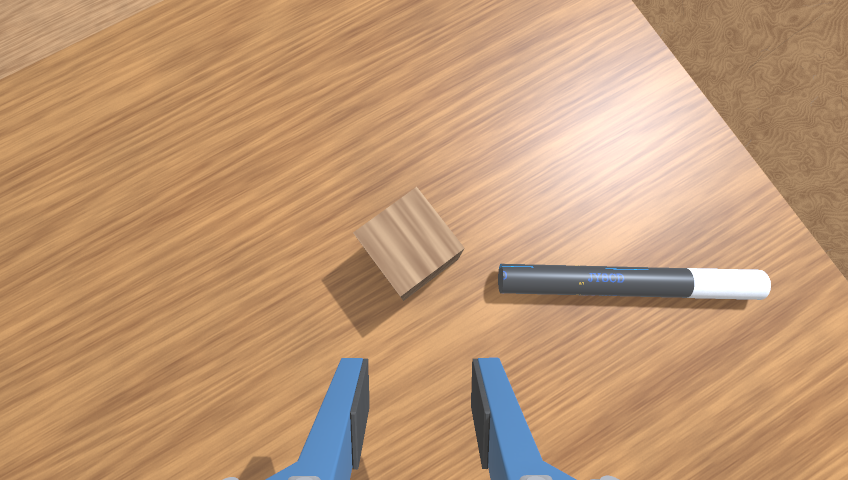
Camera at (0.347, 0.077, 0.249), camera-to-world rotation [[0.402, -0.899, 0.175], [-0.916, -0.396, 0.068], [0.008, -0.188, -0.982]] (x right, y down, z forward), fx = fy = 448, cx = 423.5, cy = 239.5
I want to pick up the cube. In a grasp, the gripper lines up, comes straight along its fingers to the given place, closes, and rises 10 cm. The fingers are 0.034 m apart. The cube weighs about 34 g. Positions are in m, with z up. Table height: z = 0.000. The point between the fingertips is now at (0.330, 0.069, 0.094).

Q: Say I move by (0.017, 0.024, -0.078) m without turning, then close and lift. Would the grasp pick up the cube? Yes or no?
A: No

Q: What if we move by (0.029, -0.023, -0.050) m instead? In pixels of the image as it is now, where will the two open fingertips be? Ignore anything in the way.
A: (455, 328) and (531, 328)

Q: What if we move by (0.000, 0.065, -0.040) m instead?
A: (241, 307) and (320, 307)

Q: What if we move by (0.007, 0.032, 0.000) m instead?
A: (291, 321) and (392, 321)
